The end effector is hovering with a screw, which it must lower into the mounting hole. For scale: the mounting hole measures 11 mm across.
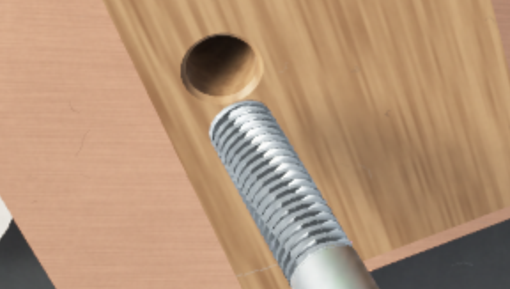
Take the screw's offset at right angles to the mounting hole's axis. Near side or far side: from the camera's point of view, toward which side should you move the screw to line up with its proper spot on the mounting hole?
Near side
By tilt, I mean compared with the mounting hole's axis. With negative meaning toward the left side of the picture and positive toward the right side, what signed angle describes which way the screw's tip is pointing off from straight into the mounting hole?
-14°
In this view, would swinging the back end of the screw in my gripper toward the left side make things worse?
No
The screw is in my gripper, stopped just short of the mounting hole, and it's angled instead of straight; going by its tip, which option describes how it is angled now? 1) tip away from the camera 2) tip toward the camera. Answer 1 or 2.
2
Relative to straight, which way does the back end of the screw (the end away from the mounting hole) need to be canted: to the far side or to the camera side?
Camera side
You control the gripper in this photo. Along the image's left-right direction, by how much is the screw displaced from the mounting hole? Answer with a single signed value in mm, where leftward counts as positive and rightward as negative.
-0.9 mm
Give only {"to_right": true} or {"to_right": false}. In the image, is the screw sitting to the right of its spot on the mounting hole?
{"to_right": true}
